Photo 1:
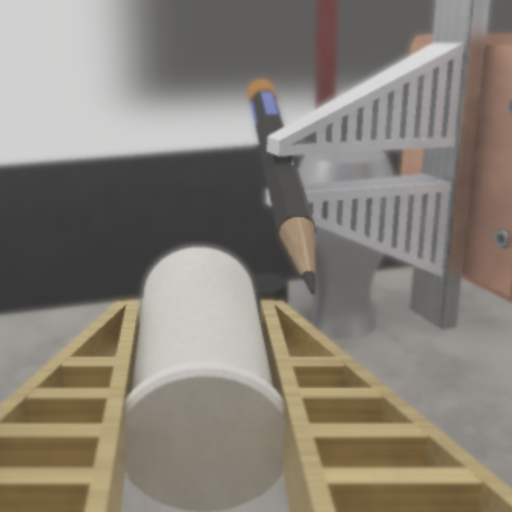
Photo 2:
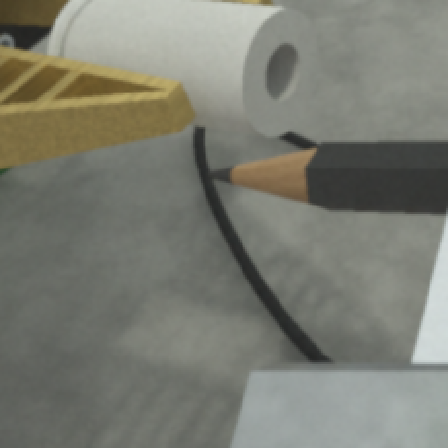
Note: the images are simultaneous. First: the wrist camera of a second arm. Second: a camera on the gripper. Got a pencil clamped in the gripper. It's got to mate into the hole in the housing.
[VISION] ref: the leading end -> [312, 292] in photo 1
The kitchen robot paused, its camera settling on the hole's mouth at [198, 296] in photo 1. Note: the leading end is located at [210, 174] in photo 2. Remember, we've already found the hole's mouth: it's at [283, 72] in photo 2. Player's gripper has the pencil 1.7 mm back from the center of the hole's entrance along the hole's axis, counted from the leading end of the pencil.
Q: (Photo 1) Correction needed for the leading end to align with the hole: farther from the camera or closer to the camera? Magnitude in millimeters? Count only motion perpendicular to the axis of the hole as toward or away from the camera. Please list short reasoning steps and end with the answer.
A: Photo 1: leading end at [312, 292], hole at [198, 296]
Photo 2: leading end at [210, 174], hole at [283, 72]
Let g be the gap along the axis, d the offset away from photo 1's camera, and s the offset to the right in photo 1
s ≈ 21.3 mm
In photo 1 it looks 0.0 mm out along the axis: 0.52 g - 0.84 d + 0.15 s = 0.0
In photo 2 it looks -7.3 mm out along the axis: 0.83 g + 0.28 d - 0.47 s = -7.3
Solving: g = 1.6 mm, d = 4.8 mm
So: Closer, 4.8 mm
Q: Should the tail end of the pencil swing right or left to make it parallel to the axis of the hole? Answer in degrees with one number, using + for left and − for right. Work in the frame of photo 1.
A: 3
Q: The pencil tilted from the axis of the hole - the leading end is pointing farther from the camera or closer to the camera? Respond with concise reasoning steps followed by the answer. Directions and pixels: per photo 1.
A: Leading end at [312, 292]
50 mm back along its center line: [279, 162]
If it were straight, that would be at [276, 195]
The difference has a component of 33.5 px closer to the camera
At about 3.5 px/mm, that's 33.5 / 3.5 = 9.6 mm
Its tail end leans asin(9.6 / 50) = 11° that way, so its leading end points farther from the camera
So: Farther
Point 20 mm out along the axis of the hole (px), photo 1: [196, 248]
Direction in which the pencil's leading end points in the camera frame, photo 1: [0.00, 0.51, -0.86]
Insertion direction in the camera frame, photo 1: [0.00, 0.33, -0.94]
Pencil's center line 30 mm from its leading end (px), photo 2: [393, 177]
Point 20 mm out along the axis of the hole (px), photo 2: [395, 86]
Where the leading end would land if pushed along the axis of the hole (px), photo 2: [200, 173]
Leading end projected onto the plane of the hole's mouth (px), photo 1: [314, 297]
